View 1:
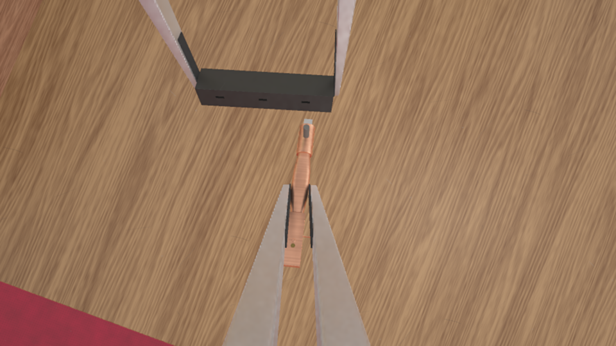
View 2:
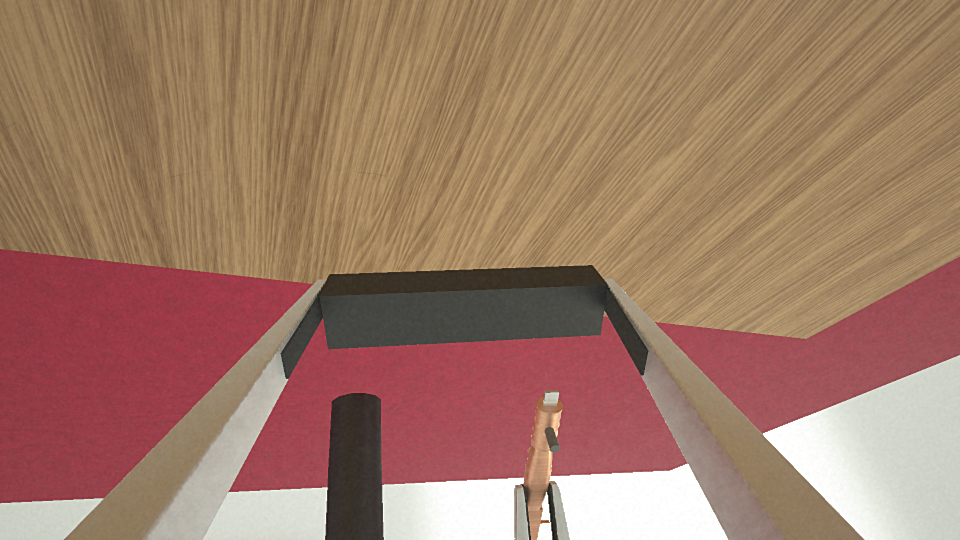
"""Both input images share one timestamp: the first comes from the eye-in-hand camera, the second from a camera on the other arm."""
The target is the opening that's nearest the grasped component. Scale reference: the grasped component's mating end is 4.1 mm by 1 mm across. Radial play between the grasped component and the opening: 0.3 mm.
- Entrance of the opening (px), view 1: (305, 102)
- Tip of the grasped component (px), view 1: (308, 119)
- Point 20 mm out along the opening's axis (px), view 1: (303, 130)
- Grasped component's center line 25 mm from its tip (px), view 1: (303, 162)
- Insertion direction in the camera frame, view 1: [0.04, -0.87, 0.49]
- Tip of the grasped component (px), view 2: (552, 391)
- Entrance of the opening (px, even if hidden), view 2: (544, 327)
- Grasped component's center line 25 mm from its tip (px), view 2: (541, 451)
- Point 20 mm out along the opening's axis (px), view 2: (539, 382)
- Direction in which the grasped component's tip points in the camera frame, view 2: [0.07, -0.88, -0.46]
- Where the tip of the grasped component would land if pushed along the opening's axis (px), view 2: (557, 340)
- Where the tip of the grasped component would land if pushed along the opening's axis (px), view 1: (309, 93)
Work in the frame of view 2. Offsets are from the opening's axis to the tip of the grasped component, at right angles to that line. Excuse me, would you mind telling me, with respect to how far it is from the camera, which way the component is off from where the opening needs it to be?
Too near the camera
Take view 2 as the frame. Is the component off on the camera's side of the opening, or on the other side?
the camera's side
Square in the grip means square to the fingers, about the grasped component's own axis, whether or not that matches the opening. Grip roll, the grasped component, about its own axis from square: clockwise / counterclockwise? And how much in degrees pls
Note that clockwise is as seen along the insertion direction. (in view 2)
Hard to tell from this view: probably between 22° clockwise and 10° counterclockwise. I'd look again from closer, or from another side.
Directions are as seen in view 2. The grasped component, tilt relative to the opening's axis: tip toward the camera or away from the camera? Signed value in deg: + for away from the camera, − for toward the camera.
-1
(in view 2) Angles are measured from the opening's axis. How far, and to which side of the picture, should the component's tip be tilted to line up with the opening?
3° to the left
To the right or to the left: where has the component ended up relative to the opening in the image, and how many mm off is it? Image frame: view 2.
To the right, 4.0 mm
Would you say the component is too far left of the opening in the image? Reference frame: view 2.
No
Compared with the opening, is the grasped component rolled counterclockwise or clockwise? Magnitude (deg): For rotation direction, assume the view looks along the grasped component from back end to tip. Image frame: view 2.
Can't tell exactly from this view: somewhere between 18° clockwise and 14° counterclockwise. A closer look or another angle would help.
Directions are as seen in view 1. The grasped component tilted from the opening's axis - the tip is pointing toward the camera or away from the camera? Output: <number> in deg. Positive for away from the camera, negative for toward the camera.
-2
